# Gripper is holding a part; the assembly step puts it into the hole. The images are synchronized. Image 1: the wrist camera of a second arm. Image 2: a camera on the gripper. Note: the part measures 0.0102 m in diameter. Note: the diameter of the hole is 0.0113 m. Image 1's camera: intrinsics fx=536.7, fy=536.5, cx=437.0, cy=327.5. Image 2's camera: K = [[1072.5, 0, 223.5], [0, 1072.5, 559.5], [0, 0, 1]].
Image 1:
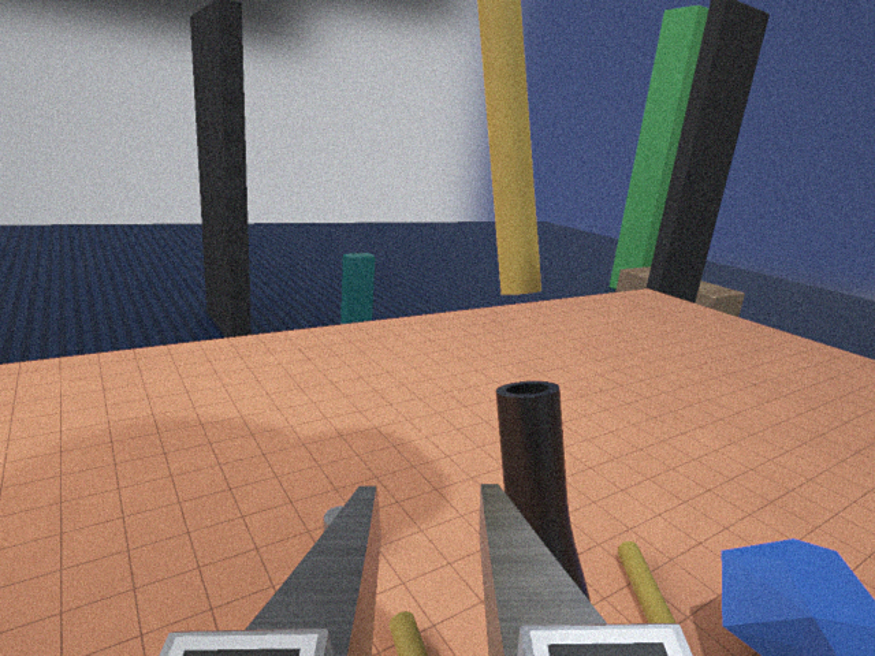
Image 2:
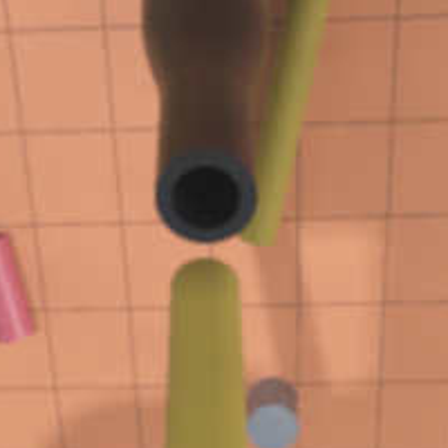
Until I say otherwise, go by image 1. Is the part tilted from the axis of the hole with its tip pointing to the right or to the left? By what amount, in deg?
0.0 deg
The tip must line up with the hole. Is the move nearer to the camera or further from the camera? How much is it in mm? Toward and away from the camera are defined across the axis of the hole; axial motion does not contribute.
0.2 mm further
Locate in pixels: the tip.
[521, 292]
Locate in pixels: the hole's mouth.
[527, 388]
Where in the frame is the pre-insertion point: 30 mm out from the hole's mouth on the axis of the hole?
[518, 274]
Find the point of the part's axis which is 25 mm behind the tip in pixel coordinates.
[513, 192]
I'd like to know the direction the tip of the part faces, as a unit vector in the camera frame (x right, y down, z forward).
[0.10, 0.99, 0.13]
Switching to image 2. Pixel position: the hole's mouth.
[206, 198]
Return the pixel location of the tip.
[205, 287]
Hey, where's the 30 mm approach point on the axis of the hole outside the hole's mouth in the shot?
[206, 309]
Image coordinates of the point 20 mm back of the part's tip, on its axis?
[205, 375]
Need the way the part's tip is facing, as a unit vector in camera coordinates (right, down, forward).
[-0.01, -0.75, 0.66]
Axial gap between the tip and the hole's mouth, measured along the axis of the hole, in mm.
25.4 mm
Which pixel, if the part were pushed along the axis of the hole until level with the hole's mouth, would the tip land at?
[205, 196]
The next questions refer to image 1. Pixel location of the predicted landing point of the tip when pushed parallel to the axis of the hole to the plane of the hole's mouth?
[528, 388]
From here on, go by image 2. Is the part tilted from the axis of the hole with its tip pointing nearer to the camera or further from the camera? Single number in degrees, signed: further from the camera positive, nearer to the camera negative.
0.1
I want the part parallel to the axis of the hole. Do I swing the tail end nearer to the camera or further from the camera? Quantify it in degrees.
0.1 deg further
